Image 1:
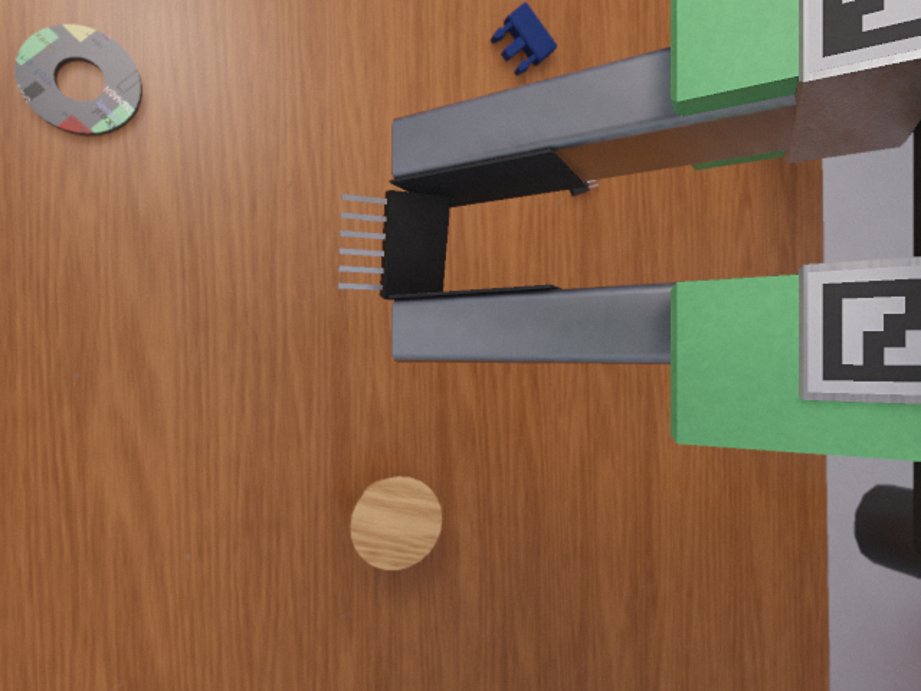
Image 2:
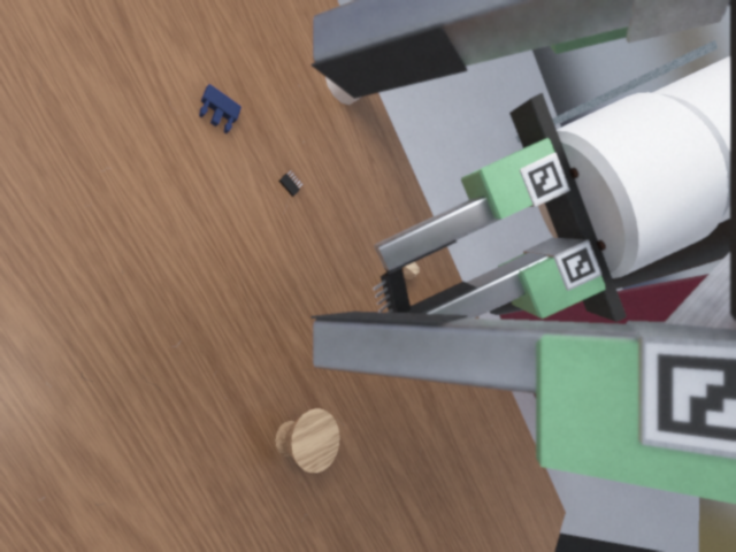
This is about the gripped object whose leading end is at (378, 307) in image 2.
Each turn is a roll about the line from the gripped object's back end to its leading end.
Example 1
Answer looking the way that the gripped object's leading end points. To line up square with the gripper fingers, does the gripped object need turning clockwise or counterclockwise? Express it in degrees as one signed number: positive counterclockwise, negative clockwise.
-14

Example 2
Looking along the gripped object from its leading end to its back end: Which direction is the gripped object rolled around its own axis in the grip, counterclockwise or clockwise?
Clockwise

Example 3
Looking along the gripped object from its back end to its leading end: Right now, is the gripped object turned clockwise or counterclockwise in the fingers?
Counterclockwise
